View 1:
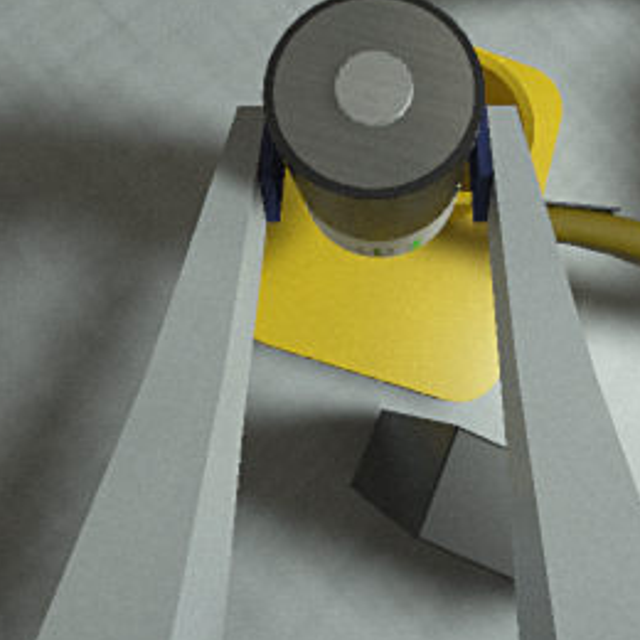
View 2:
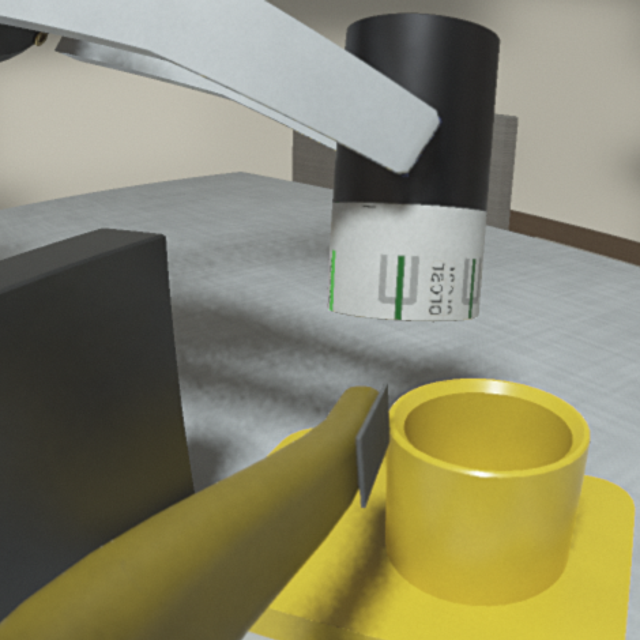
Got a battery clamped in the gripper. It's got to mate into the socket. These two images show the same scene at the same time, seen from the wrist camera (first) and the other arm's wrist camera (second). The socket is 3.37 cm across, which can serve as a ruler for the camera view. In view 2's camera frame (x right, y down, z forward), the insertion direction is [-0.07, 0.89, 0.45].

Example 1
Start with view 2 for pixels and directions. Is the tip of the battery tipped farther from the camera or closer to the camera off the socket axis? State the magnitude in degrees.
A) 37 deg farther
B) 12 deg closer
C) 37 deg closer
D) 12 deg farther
B
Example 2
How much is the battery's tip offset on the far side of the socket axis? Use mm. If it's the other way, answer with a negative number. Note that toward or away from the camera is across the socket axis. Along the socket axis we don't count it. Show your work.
View 2: tip at [402, 311], socket at [489, 420]
View 1: tip at [380, 181], socket at [460, 121]
Let g be the gap along the axis, d the offset away from view 2's camera, and s the offset to the right in view 2
s ≈ -19.3 mm
In view 2 it looks 21.6 mm out along the axis: 0.89 g + 0.46 d + 0.04 s = 21.6
In view 1 it looks -21.1 mm out along the axis: 0.38 g - 0.63 d + 0.68 s = -21.1
Solving: g = 14.2 mm, d = 21.2 mm
So: 21.2
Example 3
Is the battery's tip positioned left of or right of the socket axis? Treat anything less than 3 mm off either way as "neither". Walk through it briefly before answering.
Tip at [402, 311], socket at [489, 420]
Gap along the axis ≈ 14.1 mm
Pushed straight in, it lands at [400, 370]
Its miss has a component of 91.4 px left
Scale that way ≈ 4.75 px/mm
Offset = 91.4 / 4.75 = 19.2 mm
So: Left
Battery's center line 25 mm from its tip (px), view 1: [378, 151]
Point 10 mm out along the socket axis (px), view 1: [472, 109]
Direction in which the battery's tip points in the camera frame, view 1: [0.00, 0.28, 0.96]
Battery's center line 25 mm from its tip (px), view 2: [410, 196]
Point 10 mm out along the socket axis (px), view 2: [494, 373]
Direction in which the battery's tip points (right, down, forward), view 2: [-0.08, 0.96, 0.26]
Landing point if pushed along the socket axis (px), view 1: [368, 193]
